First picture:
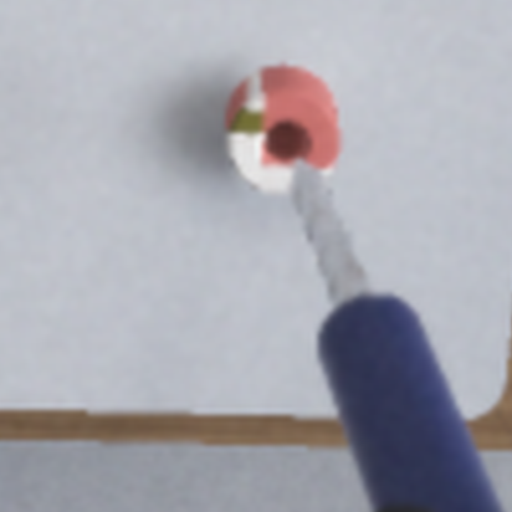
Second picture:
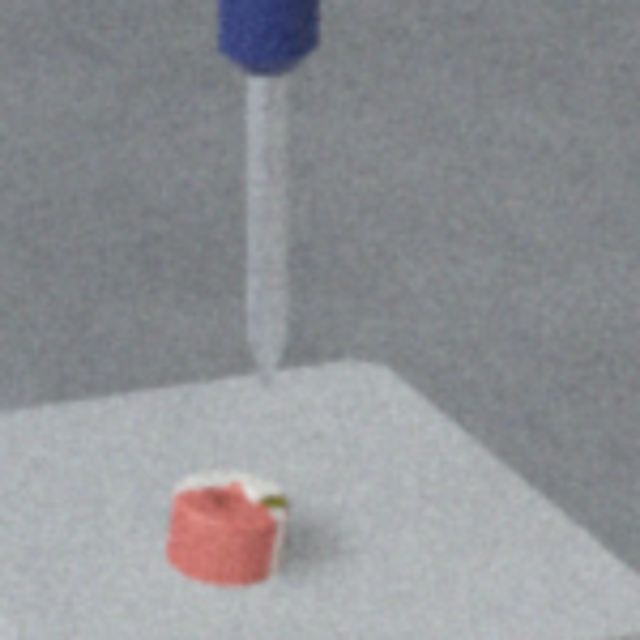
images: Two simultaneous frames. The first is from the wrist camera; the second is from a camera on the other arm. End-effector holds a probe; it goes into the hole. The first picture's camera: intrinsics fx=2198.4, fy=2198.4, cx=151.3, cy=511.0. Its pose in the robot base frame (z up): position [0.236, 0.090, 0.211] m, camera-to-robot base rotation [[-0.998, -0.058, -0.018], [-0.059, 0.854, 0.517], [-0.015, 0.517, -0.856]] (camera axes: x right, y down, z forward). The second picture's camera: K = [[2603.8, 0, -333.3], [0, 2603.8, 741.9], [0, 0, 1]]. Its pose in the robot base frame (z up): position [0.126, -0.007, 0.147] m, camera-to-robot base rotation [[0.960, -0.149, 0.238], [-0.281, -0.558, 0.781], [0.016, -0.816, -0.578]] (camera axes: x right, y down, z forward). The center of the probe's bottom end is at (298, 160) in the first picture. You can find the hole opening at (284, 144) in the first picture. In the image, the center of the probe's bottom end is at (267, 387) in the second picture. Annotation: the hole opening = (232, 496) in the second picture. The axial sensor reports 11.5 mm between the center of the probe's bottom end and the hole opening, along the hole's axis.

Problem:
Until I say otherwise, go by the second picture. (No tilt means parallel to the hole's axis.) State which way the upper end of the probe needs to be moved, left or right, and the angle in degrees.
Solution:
Right, 8 degrees
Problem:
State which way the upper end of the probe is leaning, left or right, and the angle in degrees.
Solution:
Left, 8 degrees
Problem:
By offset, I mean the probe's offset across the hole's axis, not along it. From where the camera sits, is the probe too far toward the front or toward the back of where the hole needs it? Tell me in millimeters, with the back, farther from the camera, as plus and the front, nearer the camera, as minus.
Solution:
-3.0 mm
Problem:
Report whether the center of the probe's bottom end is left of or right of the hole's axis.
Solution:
right
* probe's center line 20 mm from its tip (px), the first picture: (348, 286)
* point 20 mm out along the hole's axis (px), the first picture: (294, 245)
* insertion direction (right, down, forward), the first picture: [0.01, -0.52, 0.86]
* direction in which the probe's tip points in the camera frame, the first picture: [-0.12, -0.56, 0.82]
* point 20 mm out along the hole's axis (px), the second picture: (268, 268)
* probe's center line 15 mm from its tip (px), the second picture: (268, 207)
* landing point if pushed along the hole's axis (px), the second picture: (245, 516)
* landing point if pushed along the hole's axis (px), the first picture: (292, 106)
